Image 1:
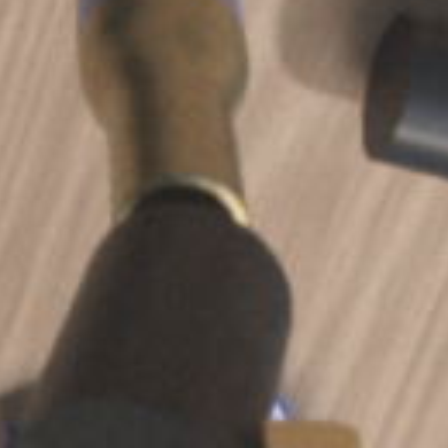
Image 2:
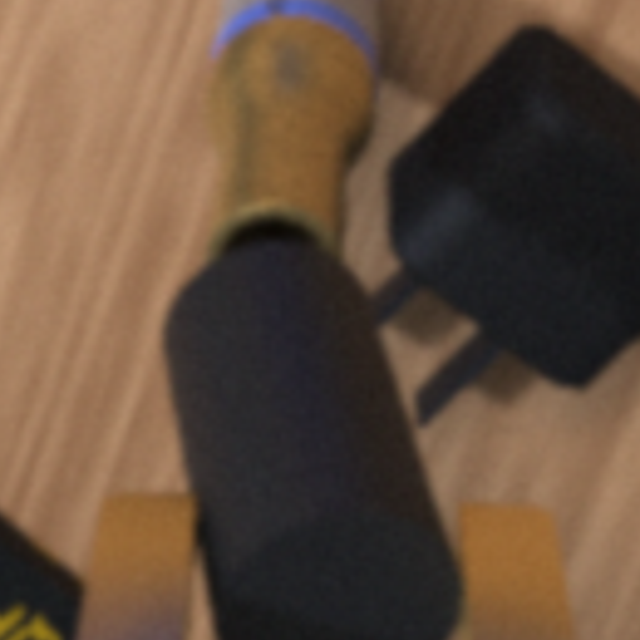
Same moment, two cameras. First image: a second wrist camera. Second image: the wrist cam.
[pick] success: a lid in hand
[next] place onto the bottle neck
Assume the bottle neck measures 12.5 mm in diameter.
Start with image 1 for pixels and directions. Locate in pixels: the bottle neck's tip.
(181, 234)

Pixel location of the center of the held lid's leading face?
(188, 300)

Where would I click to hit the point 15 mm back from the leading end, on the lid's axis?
(158, 394)

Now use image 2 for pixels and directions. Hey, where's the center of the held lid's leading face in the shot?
(267, 328)

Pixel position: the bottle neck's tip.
(274, 267)

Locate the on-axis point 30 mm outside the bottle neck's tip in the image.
(251, 481)

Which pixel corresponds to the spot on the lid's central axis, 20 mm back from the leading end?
(310, 497)

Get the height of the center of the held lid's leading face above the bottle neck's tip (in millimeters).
10

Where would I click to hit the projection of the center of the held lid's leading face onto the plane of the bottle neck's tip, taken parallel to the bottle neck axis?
(274, 266)

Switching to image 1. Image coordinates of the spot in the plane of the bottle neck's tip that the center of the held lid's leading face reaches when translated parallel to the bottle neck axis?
(181, 235)

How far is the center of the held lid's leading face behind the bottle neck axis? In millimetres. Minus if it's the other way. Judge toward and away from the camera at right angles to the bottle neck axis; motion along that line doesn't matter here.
0

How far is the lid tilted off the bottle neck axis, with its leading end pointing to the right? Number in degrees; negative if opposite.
12

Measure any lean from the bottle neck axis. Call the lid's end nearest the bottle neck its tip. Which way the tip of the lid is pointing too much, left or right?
It points too much to the right.

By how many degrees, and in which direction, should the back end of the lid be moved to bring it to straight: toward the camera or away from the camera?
7°, away from the camera

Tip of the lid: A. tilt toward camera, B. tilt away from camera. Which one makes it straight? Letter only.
A
